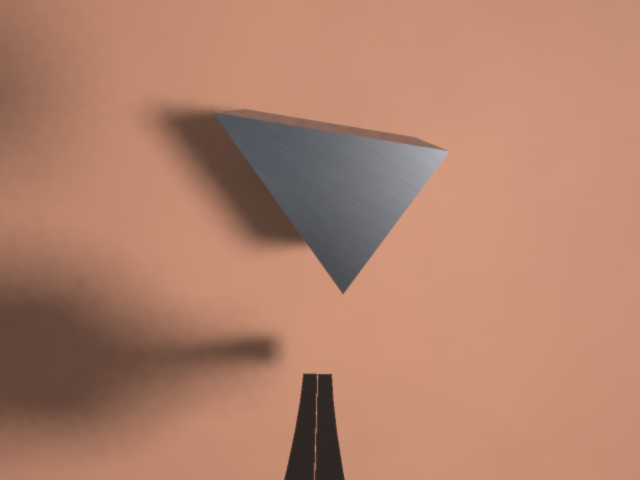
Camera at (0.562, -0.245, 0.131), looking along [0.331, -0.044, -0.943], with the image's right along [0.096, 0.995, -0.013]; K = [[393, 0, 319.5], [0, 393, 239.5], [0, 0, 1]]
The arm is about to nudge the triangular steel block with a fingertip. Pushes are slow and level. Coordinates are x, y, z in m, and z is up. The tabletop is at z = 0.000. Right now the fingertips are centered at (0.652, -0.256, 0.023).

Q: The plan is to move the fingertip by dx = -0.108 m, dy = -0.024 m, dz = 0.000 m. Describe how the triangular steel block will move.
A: It slides along with almost no turn.
